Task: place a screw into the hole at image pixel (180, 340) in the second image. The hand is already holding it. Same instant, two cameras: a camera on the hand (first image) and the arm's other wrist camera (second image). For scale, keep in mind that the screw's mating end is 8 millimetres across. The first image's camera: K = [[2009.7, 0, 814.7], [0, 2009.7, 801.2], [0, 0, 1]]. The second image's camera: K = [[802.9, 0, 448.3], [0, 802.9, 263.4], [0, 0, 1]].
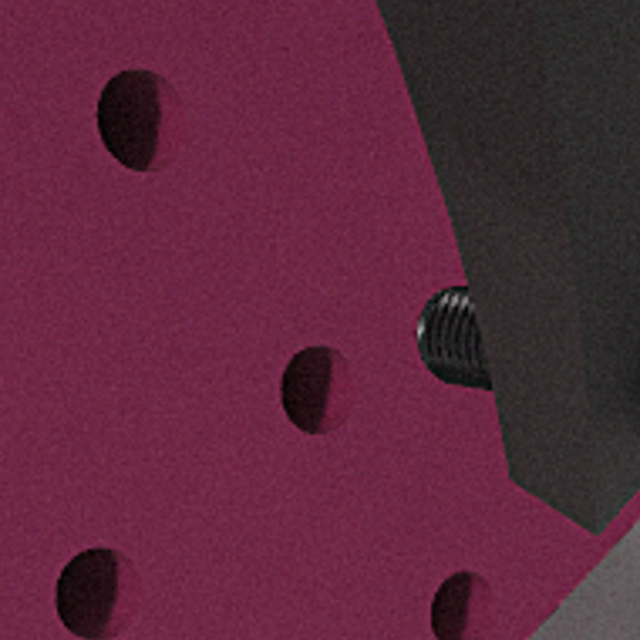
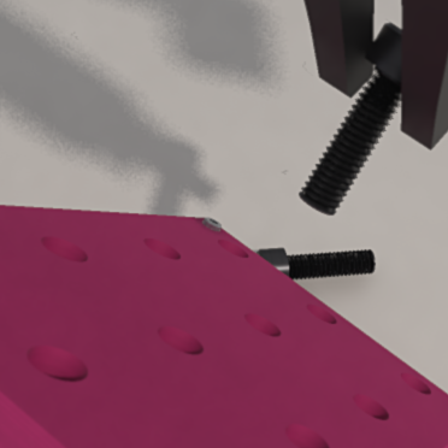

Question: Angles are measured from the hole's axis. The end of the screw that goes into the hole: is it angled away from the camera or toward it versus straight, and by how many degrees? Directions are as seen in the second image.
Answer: Away from the camera, 2°
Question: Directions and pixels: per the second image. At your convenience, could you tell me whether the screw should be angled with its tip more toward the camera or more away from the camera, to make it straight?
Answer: Toward
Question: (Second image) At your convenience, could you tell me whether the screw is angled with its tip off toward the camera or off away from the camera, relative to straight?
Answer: Away
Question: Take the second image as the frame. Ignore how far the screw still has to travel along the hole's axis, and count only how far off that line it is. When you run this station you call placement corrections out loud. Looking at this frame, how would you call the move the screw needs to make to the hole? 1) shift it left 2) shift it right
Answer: 1
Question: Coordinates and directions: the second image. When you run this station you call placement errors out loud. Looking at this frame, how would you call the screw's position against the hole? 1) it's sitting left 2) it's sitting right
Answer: 2
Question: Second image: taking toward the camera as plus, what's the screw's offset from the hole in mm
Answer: -16 mm
